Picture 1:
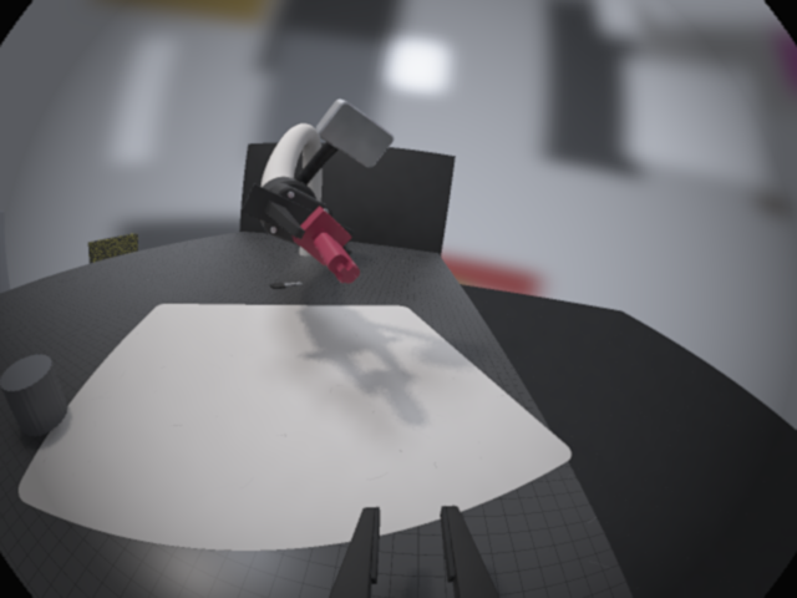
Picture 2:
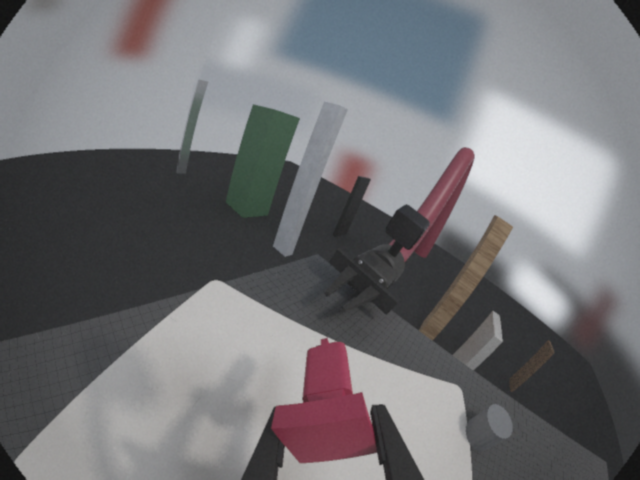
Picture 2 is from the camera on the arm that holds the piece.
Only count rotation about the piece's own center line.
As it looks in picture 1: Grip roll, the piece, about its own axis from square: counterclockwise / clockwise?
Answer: Clockwise
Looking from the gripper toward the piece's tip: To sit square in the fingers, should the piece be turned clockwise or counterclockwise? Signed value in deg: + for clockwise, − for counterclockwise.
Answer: +16
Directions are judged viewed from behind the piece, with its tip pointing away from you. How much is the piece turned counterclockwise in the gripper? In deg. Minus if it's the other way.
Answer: +16
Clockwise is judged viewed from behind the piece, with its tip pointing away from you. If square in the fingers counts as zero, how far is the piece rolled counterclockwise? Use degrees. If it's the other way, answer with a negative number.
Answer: +16
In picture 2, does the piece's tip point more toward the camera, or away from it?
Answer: Away
